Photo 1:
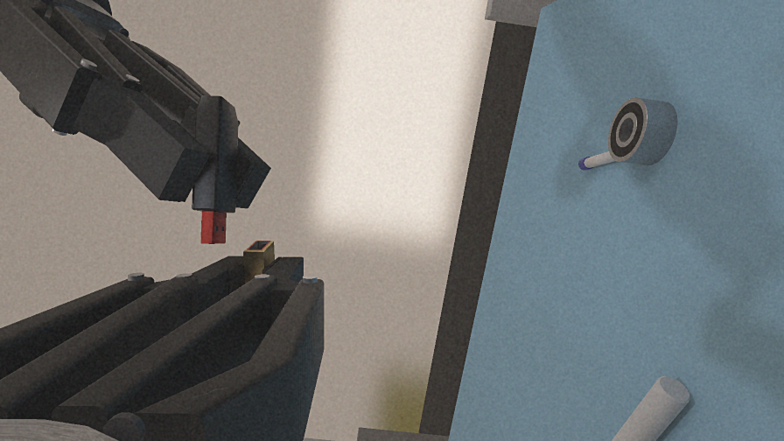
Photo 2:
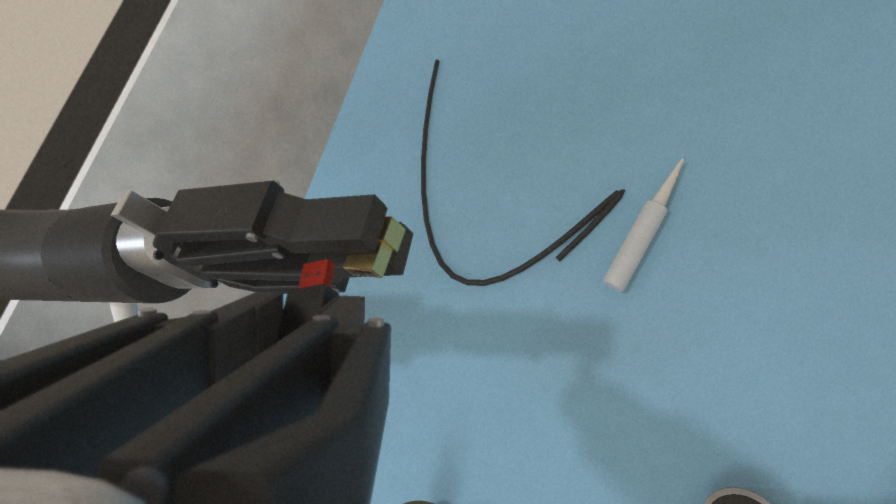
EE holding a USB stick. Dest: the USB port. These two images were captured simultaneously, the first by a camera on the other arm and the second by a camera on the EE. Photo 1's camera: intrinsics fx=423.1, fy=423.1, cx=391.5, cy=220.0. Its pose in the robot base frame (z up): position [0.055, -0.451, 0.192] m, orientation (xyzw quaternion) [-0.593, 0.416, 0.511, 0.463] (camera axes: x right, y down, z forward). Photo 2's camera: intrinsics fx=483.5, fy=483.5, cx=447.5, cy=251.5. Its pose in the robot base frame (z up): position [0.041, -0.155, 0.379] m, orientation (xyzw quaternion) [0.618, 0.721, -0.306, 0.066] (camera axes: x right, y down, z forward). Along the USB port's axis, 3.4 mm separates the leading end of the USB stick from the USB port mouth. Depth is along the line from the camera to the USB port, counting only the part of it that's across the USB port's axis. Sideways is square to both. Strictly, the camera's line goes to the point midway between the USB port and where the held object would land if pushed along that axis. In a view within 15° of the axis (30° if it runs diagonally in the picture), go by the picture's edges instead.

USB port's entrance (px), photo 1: (259, 245)
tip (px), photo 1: (213, 243)
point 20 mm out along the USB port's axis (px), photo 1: (256, 196)
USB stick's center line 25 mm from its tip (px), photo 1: (215, 177)
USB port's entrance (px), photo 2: (362, 273)
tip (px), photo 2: (319, 263)
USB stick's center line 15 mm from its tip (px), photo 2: (312, 298)
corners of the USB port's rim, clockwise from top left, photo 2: (347, 269), (370, 271), (377, 277), (354, 274)
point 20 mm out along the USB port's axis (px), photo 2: (344, 319)
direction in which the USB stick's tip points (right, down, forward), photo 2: [0.04, -0.87, 0.49]
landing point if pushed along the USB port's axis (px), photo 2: (322, 256)
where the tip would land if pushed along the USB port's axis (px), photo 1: (214, 252)
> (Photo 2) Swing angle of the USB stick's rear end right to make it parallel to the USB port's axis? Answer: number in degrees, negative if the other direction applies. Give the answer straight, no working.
-11
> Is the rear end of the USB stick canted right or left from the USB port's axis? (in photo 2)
right
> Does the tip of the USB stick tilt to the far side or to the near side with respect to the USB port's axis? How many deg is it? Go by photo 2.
11° to the far side
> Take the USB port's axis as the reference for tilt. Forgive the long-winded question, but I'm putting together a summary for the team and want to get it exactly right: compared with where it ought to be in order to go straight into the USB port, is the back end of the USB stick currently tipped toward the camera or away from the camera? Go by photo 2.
Toward
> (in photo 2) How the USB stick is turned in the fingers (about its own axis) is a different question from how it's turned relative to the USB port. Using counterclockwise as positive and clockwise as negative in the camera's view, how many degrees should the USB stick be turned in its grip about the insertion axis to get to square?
-26°
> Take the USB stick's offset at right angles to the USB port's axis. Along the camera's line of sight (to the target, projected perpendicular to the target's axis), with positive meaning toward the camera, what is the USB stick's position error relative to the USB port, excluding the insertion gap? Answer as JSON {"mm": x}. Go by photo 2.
{"mm": 2}
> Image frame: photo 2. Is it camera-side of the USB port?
Yes.
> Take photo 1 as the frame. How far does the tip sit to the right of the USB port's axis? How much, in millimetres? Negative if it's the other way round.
-16
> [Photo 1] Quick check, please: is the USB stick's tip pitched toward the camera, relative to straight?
Yes
